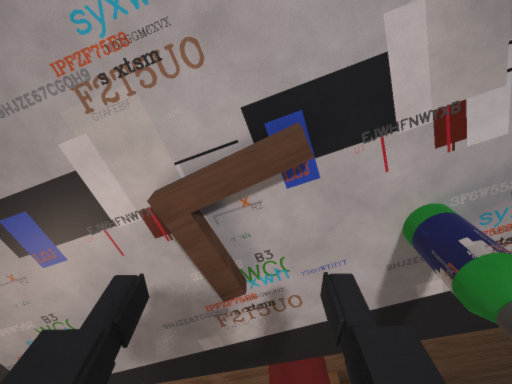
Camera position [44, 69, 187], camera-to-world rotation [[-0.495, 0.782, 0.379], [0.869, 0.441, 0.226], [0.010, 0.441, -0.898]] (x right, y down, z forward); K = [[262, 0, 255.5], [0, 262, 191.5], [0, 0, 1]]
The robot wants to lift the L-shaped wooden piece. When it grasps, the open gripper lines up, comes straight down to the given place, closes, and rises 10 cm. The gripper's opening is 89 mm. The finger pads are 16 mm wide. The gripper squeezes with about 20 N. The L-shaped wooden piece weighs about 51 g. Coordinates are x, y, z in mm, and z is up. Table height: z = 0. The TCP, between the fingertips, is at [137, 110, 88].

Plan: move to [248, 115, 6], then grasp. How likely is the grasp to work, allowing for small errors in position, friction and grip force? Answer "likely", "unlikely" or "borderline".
unlikely

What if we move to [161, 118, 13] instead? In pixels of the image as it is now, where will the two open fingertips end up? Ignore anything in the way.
[180, 237] and [289, 236]

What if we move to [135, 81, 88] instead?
[90, 261] and [274, 260]

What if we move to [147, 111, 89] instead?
[141, 299] and [311, 298]

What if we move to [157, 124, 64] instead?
[170, 285] and [311, 284]
